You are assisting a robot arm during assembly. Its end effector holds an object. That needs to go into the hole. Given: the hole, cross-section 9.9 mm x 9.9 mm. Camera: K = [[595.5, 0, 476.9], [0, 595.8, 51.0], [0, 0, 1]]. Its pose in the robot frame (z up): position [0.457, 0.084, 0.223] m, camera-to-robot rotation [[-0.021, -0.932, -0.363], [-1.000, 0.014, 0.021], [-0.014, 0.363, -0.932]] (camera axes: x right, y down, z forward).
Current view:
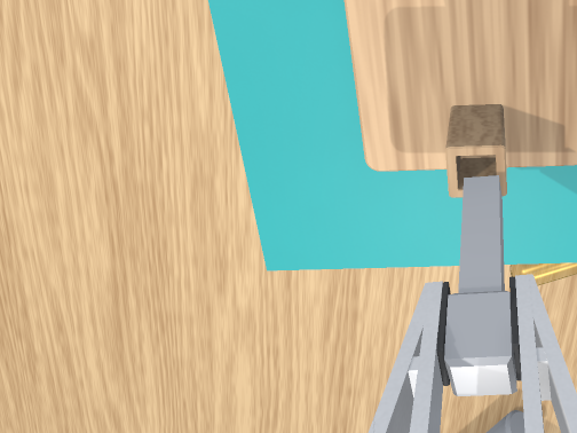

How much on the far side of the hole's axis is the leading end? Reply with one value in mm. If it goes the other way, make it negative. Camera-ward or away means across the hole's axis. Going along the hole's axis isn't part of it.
3
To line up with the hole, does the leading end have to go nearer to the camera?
yes
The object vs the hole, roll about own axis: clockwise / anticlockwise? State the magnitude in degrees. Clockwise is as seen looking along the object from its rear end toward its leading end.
3.8° anticlockwise
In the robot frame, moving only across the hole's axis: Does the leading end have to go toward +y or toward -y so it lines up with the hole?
+y
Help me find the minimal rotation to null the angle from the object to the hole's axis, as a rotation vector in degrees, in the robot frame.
[0, 12, 0]
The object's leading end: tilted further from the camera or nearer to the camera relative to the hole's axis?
nearer
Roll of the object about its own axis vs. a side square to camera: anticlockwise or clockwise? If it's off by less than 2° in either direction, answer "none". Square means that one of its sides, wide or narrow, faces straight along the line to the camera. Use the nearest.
anticlockwise
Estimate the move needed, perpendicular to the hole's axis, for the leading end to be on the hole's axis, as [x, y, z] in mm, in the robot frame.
[3.2, 1.6, 0.0]
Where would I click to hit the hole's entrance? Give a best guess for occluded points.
(476, 172)
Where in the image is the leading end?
(483, 189)
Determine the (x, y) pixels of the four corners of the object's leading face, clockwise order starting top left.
(463, 177), (499, 175), (502, 200), (468, 202)
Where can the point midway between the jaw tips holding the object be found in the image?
(481, 295)
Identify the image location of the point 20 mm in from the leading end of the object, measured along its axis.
(482, 256)
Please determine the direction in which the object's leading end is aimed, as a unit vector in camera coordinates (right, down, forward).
[0.02, -0.55, 0.83]
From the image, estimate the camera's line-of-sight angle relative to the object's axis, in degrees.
46.6
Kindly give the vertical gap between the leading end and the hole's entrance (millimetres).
2
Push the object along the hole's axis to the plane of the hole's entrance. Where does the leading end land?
(483, 183)
